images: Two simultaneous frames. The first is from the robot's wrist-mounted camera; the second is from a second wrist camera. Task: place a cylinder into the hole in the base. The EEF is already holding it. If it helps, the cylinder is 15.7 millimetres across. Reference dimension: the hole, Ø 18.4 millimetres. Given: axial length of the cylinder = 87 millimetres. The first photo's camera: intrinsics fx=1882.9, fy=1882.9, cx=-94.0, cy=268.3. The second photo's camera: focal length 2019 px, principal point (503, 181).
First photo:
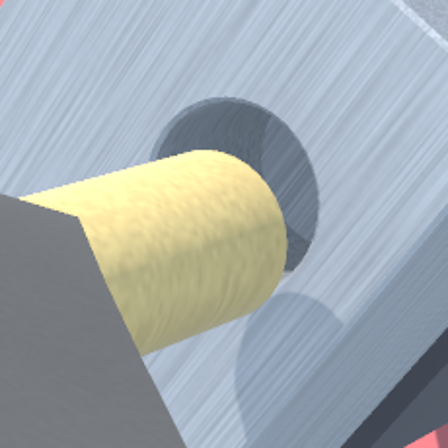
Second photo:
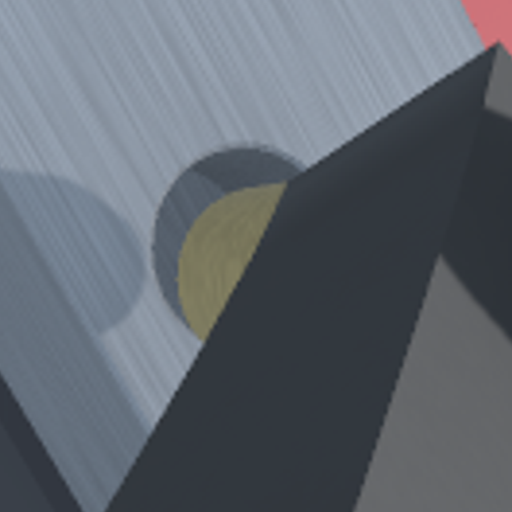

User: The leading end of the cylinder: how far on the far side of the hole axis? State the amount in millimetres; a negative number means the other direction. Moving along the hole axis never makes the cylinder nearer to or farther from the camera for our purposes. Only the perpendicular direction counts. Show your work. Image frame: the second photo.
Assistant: The second photo: tip at (252, 278), hole at (248, 248)
The first photo: tip at (223, 231), hole at (229, 198)
Let g be the gap along the axis, d the offset away from the second photo's camera, and s the offset downward in the second photo
s ≈ 2.7 mm
In the second photo it looks 0.1 mm out along the axis: 0.41 g + 0.91 d - 0.02 s = 0.1
In the first photo it looks 1.5 mm out along the axis: 0.56 g + 0.07 d - 0.83 s = 1.5
Solving: g = 7.1 mm, d = -3.0 mm
So: -3.0
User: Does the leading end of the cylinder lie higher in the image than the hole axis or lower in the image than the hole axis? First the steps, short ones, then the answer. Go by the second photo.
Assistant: Tip at (252, 278), hole at (248, 248)
Gap along the axis ≈ 7.0 mm
Pushed straight in, it lands at (220, 280)
Its miss has a component of 30.0 px down in the image
Scale that way ≈ 11.01 px/mm
Offset = 30.0 / 11.01 = 2.7 mm
So: lower
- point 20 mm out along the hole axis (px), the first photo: (105, 236)
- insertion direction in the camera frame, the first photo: [0.67, -0.20, 0.72]
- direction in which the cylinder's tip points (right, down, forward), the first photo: [0.67, -0.20, 0.72]
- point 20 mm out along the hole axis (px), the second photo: (346, 238)
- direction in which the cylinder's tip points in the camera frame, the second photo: [-0.52, 0.07, 0.85]
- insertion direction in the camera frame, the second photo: [-0.52, 0.07, 0.85]
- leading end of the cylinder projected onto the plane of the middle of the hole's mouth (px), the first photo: (263, 218)
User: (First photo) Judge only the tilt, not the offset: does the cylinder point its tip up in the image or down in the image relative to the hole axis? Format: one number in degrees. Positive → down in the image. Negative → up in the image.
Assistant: 0
